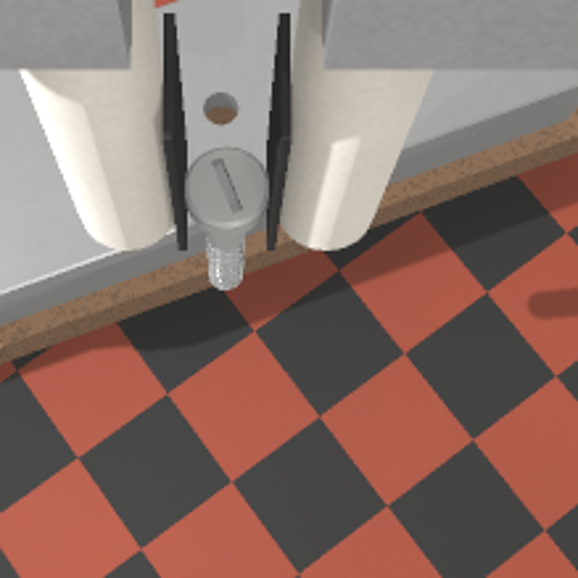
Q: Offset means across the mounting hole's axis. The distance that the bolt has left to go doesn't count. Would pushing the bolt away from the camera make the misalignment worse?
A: No
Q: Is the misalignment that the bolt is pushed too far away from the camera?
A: No
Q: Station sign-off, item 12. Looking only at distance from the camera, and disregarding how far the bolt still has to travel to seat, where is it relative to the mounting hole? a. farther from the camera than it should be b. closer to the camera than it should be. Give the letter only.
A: b
